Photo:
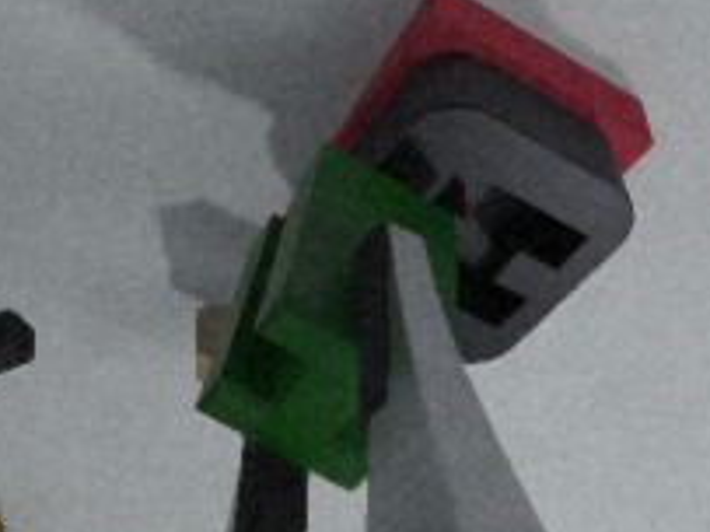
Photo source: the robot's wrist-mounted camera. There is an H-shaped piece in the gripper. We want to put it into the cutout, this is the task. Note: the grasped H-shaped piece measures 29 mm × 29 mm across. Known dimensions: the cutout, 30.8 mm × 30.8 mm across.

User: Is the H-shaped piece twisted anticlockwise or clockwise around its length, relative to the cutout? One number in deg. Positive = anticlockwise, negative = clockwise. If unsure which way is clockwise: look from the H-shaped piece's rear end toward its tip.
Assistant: 1
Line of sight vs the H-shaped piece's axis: 37°
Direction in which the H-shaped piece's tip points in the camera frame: [0.15, -0.44, 0.89]
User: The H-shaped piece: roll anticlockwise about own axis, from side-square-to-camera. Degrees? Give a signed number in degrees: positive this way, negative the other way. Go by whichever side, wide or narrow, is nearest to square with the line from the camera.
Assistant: -22
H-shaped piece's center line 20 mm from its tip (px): x=339, y=296
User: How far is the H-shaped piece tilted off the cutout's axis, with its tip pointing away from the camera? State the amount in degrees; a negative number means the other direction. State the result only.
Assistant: 2
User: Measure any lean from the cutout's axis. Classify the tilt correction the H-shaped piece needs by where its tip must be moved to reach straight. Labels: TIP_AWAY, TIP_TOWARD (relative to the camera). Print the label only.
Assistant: TIP_TOWARD
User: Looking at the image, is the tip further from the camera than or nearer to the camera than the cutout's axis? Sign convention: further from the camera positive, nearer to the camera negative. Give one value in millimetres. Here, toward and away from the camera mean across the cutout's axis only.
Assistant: -10.3
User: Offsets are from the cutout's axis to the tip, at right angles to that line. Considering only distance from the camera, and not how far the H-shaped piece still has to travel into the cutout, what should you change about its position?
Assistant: Move it farther from the camera
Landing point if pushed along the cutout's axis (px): x=353, y=209
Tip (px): x=352, y=226
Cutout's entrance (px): x=480, y=251
